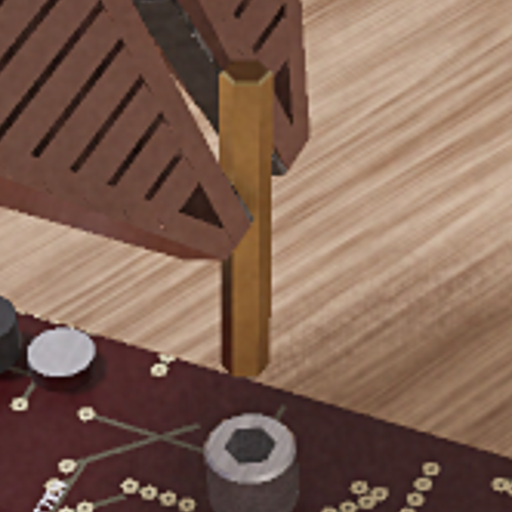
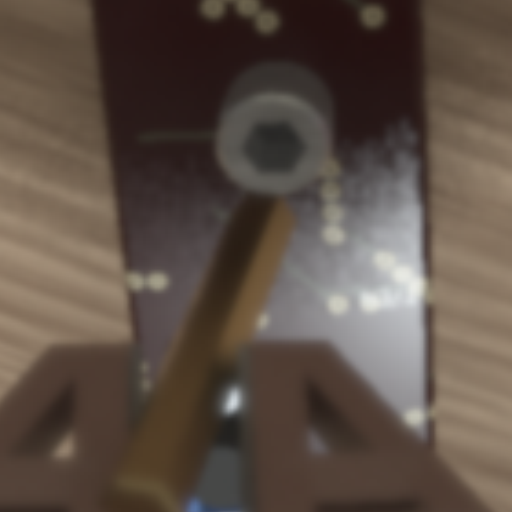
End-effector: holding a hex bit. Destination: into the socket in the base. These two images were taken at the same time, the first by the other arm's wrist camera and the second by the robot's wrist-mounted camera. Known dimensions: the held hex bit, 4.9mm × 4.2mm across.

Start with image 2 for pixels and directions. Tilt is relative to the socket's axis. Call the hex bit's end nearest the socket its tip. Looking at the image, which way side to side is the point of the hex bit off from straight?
Right
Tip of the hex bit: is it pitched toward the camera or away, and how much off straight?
Toward, 2°
